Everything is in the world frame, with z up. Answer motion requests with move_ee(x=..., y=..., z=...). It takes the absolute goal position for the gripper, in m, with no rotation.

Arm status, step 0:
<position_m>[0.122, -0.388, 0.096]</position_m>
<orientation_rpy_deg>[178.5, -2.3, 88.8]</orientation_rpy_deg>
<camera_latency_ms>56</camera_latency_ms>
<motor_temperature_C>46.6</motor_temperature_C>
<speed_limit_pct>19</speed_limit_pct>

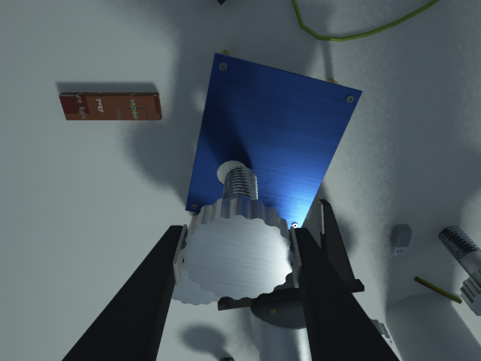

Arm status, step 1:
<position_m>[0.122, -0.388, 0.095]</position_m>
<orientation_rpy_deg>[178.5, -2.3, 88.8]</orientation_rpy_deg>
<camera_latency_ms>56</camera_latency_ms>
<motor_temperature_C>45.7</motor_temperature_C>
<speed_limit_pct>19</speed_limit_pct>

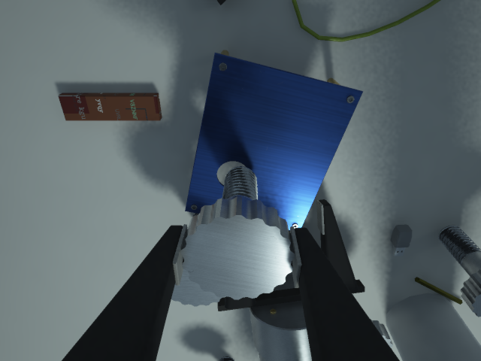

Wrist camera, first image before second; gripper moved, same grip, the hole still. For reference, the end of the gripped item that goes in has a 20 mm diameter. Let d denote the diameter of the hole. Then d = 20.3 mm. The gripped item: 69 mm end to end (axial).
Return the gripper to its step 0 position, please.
move_ee(x=0.122, y=-0.388, z=0.096)
